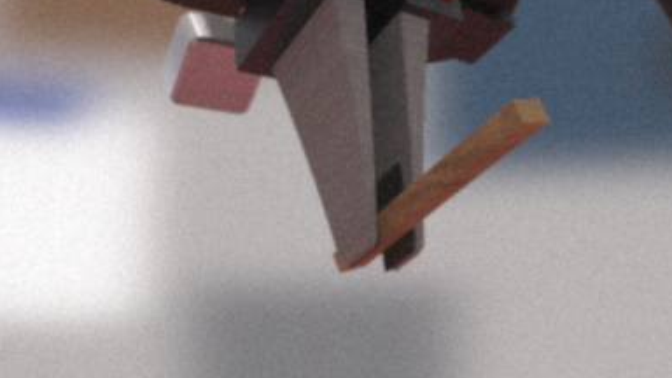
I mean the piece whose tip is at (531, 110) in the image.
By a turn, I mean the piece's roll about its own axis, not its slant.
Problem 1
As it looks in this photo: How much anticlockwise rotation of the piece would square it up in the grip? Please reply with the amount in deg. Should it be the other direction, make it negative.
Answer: -20

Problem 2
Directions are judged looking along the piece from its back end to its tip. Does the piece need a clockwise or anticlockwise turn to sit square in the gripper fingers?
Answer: anticlockwise

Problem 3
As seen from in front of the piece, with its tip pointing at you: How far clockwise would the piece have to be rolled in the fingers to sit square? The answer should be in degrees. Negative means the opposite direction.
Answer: 20

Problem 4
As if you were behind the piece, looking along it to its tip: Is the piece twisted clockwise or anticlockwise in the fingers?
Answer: clockwise
